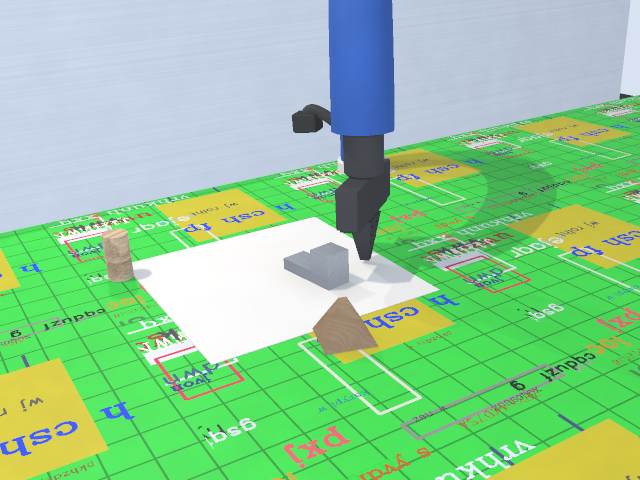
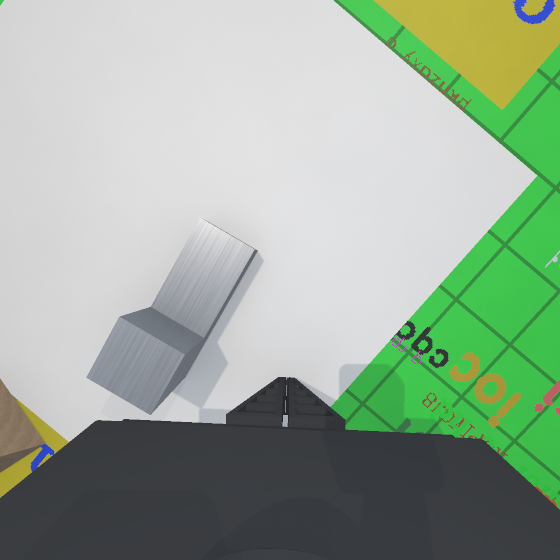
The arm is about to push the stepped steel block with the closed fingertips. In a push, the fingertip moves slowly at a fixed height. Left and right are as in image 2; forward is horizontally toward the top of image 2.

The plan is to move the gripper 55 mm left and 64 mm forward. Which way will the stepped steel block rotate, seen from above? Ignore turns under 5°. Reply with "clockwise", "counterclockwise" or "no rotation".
counterclockwise
